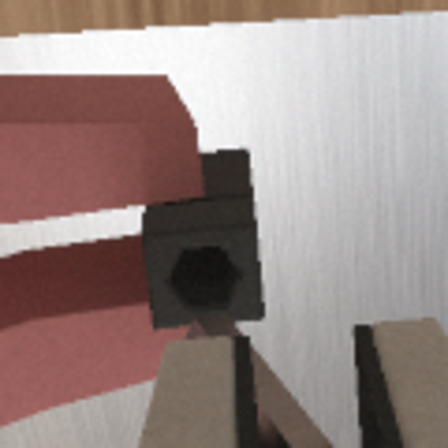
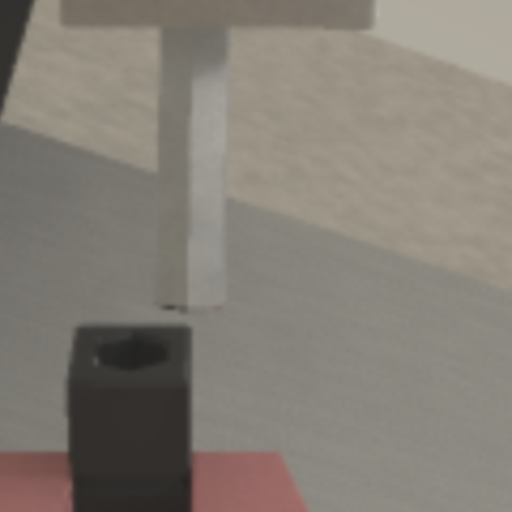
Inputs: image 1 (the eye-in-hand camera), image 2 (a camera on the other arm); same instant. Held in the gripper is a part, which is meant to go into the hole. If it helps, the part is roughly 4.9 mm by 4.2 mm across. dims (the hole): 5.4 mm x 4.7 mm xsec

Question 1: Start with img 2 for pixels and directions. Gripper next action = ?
Swing the part's back end 15° towards the camera, pivoting on its tip. Turn it 3° counterclockwise, as seen from its back end. Move the part 4.0 mm left. Then slide it straight in.
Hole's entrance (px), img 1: [204, 278]
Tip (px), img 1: [211, 340]
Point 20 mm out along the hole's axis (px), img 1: [204, 379]
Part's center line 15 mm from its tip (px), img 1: [269, 418]
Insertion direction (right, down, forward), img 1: [-0.05, -0.43, 0.90]
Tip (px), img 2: [190, 306]
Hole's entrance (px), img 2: [130, 350]
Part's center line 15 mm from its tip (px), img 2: [194, 68]
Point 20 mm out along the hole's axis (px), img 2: [122, 47]
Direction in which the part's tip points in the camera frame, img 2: [-0.03, 0.96, 0.27]
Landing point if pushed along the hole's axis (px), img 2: [190, 350]
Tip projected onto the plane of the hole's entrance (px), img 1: [211, 326]

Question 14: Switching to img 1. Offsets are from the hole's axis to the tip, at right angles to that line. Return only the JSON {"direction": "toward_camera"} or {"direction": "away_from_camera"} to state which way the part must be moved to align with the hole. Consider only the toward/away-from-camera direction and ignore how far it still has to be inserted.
{"direction": "toward_camera"}

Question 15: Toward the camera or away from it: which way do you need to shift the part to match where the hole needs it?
Toward
